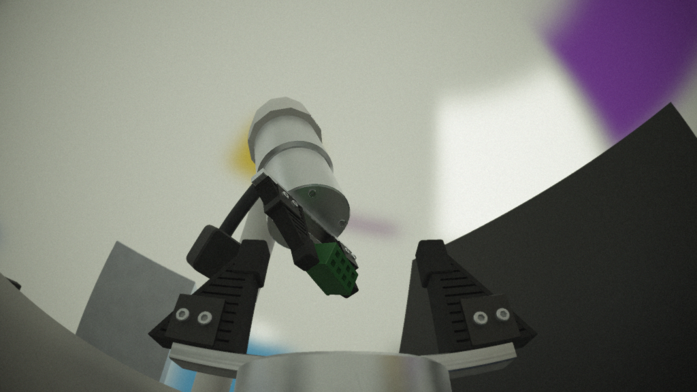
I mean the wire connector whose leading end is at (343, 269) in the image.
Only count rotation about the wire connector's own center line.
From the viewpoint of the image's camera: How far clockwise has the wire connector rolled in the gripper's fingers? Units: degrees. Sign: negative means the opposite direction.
14
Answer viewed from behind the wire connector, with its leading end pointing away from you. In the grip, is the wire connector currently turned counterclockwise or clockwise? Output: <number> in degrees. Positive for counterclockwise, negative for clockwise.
14
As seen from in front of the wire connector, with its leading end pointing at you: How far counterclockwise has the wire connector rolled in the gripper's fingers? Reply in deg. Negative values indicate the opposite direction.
-14
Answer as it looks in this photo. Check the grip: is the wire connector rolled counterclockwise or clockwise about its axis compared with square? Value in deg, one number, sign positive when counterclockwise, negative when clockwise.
-14
